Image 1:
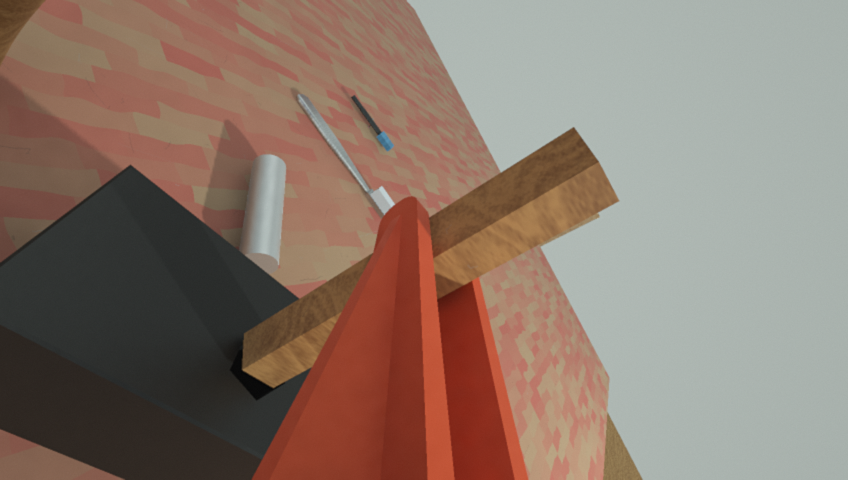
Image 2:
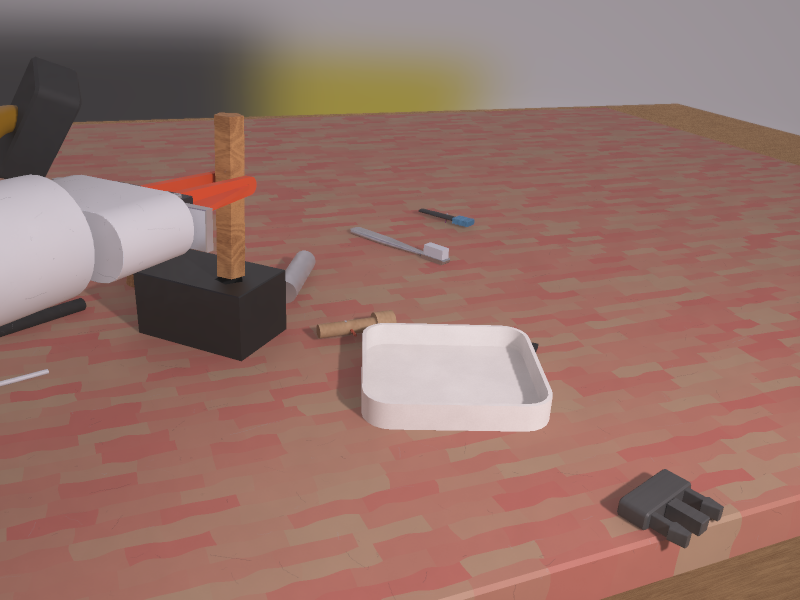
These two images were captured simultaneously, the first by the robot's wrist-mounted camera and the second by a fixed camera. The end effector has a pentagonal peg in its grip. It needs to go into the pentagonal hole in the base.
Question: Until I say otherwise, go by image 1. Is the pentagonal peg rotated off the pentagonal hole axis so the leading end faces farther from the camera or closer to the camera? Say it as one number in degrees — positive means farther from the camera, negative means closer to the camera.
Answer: -2
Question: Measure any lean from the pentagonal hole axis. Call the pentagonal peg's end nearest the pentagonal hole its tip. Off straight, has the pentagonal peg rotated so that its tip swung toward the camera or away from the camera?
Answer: Toward the camera
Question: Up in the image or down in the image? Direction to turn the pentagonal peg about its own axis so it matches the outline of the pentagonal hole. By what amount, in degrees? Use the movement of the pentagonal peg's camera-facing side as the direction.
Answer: 20° up
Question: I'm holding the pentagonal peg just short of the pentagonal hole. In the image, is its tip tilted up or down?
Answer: Down
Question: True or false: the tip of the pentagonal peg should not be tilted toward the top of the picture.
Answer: False
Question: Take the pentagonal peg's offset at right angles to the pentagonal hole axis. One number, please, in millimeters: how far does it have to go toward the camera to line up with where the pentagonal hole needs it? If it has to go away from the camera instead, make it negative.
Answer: +1.6 mm
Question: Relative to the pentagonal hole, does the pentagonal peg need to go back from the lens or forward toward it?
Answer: Forward toward the lens, 1.6 mm.
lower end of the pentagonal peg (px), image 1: (265, 356)
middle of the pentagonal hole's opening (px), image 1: (259, 366)
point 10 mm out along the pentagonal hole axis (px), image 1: (282, 354)
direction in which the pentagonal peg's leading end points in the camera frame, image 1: [-0.80, 0.49, 0.34]
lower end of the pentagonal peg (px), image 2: (230, 274)
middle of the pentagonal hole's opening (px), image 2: (229, 278)
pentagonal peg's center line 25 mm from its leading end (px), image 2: (230, 238)
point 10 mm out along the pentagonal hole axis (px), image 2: (229, 264)
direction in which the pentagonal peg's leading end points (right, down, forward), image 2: [-0.07, 0.93, 0.37]
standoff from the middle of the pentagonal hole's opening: 2.1 mm
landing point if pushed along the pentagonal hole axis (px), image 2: (231, 277)
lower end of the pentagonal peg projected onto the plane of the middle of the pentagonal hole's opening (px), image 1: (260, 359)
